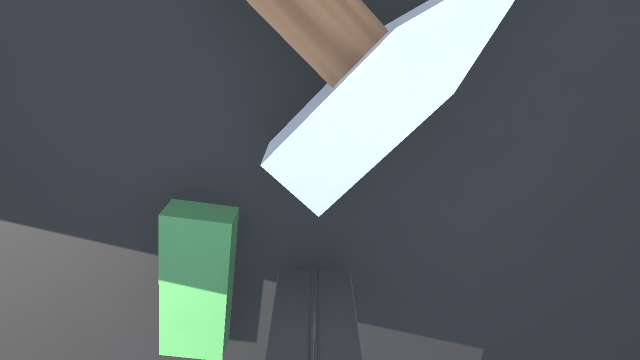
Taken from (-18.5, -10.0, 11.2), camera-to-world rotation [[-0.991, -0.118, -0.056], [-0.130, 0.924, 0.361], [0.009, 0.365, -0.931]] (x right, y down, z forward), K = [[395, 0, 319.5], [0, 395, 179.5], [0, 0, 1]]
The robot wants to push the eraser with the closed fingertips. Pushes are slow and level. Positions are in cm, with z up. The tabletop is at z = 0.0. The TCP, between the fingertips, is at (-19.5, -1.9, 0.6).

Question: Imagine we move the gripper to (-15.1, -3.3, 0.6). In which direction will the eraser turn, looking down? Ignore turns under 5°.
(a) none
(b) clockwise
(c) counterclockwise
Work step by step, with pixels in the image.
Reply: The push goes from (314, 294) to (175, 241).
In the image, it goes mostly left.
The center of mass is at (198, 283).
The push's line passes above the center of mass.
Pushing left, above the center of mass, turns it counterclockwise.
Answer: c

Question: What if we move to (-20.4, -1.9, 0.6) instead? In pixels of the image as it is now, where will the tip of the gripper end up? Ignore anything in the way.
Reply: (342, 296)
